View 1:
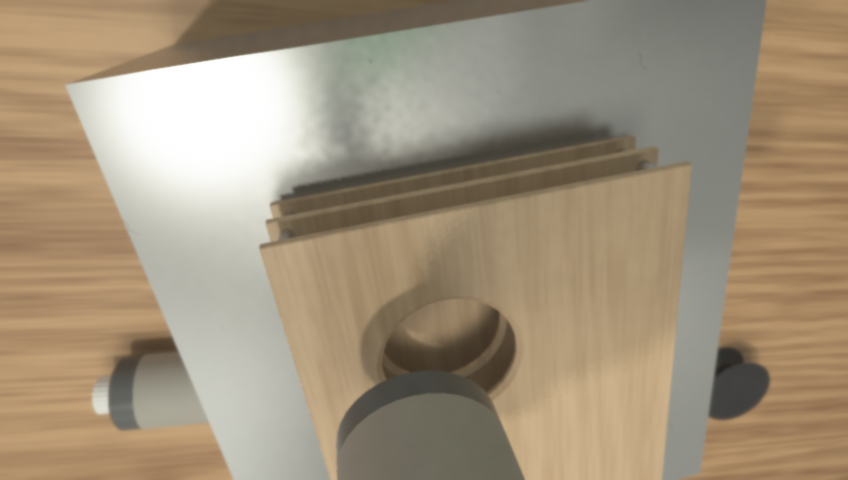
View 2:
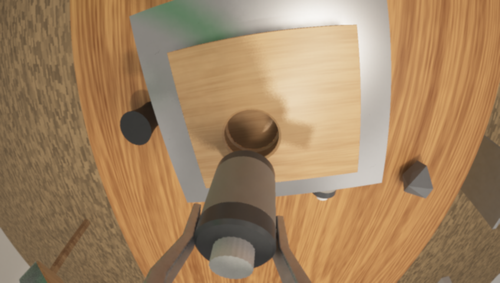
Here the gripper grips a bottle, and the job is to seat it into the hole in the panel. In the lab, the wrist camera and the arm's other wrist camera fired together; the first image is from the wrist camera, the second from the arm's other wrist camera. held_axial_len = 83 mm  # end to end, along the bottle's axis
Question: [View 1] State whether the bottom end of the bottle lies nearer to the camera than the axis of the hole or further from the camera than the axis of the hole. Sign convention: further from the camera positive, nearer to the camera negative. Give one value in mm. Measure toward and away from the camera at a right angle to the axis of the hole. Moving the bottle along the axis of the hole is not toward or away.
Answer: -6.3

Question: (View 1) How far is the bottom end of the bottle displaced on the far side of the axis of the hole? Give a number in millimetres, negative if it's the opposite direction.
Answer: -6.3
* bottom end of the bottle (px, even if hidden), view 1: (417, 430)
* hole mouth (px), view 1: (451, 360)
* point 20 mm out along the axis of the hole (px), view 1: (465, 401)
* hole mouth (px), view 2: (251, 136)
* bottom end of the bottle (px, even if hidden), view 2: (245, 174)
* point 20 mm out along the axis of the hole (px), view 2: (249, 147)
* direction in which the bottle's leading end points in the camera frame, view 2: [0.08, -0.47, 0.88]
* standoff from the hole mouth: 31.8 mm
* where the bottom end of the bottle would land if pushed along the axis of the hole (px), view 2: (248, 153)
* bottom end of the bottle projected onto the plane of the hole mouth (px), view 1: (402, 359)
